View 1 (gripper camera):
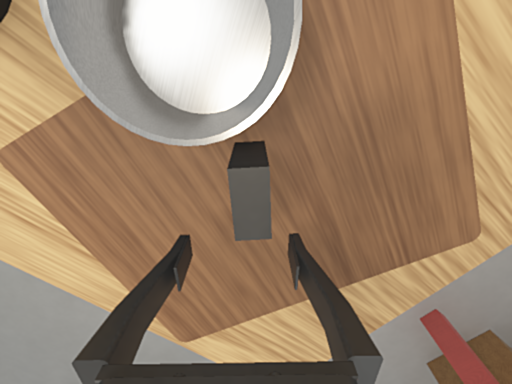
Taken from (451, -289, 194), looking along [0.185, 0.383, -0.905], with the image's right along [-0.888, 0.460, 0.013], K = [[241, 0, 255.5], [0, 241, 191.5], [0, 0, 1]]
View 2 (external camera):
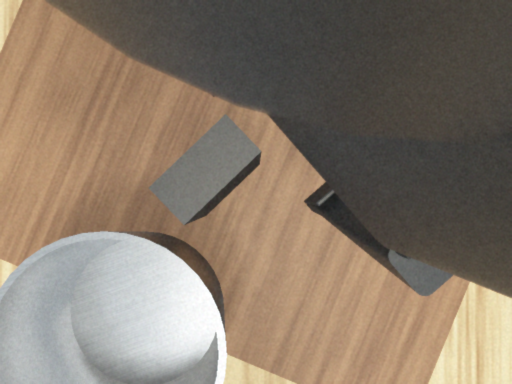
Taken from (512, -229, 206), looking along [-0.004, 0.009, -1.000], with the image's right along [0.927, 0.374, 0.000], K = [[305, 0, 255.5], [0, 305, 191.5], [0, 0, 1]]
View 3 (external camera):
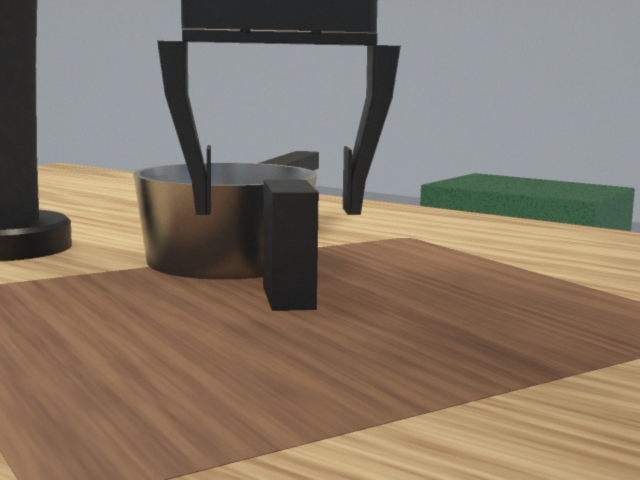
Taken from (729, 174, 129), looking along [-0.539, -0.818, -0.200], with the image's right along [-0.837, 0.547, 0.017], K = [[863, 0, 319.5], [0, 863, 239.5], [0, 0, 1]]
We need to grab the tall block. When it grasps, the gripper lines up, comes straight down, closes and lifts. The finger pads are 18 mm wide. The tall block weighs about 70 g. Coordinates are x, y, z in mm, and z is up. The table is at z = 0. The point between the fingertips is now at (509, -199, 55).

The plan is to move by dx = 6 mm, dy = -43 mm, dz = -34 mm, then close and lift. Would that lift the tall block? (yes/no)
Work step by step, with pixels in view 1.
Open fingertips: (163, 180) and (251, 179)
Their height above the table: 21 mm
Way in: a finger hits the tall block at (253, 193).
Answer: no

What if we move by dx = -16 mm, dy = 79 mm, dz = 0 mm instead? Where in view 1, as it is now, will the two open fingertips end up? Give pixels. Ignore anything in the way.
(262, 307) and (345, 305)

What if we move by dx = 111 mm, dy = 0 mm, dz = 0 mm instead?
(74, 298) and (160, 297)

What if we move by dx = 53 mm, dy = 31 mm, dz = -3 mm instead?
(158, 294) and (243, 293)

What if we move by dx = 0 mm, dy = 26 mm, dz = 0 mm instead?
(211, 270) and (302, 268)

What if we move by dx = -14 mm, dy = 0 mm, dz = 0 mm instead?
(208, 237) and (306, 236)

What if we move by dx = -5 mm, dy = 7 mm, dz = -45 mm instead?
(212, 216) and (289, 215)

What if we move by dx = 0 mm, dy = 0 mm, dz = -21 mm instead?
(197, 228) and (284, 227)
